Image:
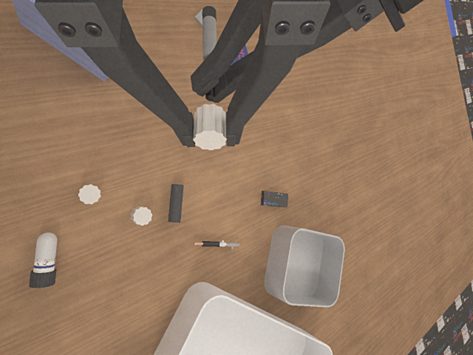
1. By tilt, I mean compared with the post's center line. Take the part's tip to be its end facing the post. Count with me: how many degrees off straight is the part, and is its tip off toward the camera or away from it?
14 degrees, away from the camera.
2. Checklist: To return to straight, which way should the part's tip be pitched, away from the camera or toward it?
The tip should be pitched 14° toward the camera.
